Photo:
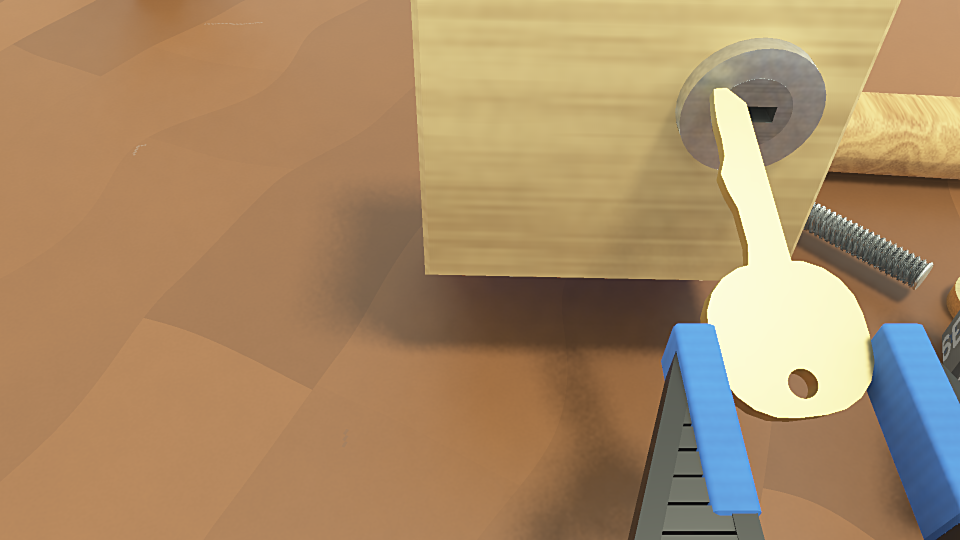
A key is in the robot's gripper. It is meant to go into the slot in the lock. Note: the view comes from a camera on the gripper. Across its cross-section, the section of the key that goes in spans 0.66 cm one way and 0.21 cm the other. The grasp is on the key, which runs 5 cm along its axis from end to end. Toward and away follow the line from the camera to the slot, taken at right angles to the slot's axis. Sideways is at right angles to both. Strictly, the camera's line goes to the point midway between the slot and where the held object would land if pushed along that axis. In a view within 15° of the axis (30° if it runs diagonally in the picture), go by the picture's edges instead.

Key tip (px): (717, 92)
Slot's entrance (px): (751, 114)
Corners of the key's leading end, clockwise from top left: (713, 89), (726, 87), (721, 95), (709, 97)
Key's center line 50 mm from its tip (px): (806, 418)
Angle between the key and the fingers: 20°
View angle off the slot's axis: 37°
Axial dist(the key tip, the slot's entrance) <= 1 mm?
Yes
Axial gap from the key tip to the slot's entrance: 1 mm
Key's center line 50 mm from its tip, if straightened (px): (823, 341)
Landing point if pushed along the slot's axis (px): (716, 90)
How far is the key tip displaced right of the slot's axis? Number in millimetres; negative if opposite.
-3
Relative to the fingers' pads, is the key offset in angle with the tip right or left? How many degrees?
Left, 7°
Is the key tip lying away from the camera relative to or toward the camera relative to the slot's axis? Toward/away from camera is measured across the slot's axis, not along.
Toward
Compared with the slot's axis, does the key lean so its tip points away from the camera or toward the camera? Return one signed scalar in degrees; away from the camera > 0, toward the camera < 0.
-26
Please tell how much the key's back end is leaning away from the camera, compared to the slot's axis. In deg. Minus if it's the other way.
26
